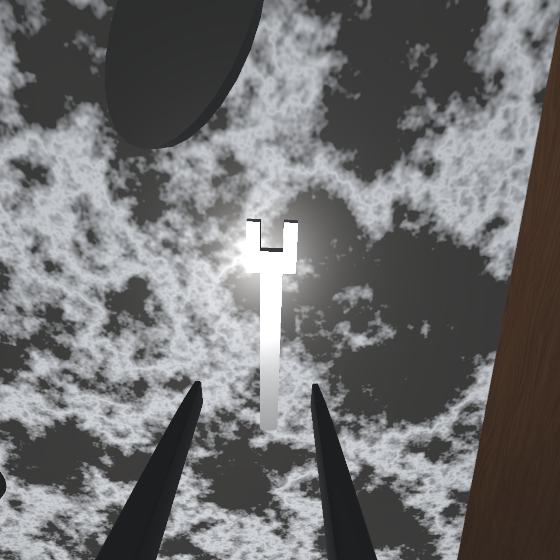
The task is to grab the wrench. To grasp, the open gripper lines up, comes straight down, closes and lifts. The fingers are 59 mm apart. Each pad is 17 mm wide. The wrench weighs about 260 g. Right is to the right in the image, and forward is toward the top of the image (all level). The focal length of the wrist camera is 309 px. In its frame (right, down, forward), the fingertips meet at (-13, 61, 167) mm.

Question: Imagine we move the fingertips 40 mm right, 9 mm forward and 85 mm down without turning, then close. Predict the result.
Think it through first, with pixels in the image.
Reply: Open fingertips: (277, 304) and (353, 305)
Their height above the table: 2 mm
Way in: a finger hits the wrench at (277, 300).
Answer: A finger hits the wrench on the way in.
